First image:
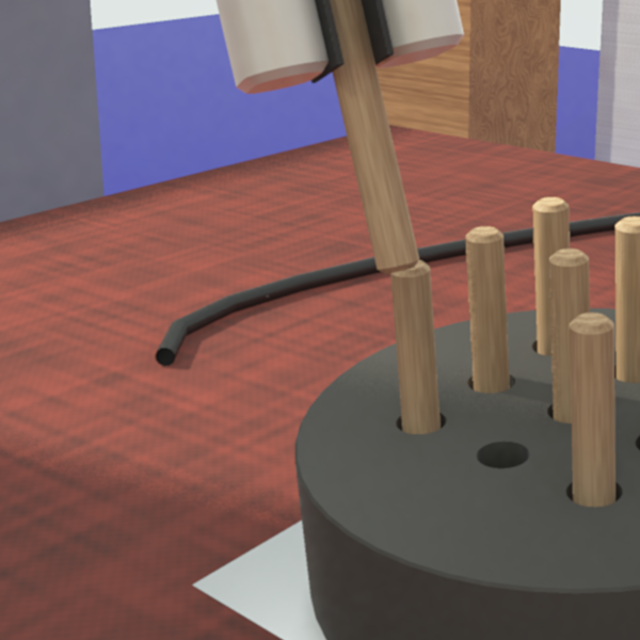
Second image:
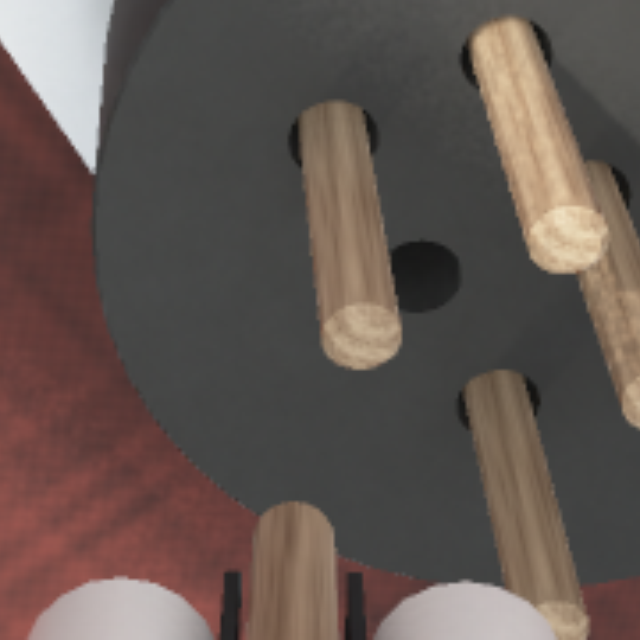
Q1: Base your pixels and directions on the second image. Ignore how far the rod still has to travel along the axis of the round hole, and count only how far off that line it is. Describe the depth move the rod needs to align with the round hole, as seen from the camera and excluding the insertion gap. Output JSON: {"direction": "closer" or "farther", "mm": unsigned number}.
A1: {"direction": "farther", "mm": 4.0}

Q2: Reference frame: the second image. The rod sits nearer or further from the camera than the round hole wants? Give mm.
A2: Nearer, 4.0 mm.

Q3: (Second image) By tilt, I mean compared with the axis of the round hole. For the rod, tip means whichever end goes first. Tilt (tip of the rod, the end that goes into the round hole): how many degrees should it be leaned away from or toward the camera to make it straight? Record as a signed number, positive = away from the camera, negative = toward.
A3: -19.7°

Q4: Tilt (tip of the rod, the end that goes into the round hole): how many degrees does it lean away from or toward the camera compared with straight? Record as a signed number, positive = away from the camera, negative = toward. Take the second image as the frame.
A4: 19.7°

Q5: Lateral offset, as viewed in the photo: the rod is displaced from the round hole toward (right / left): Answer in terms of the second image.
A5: Left

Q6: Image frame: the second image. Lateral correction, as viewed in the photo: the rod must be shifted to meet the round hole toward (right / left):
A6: Right
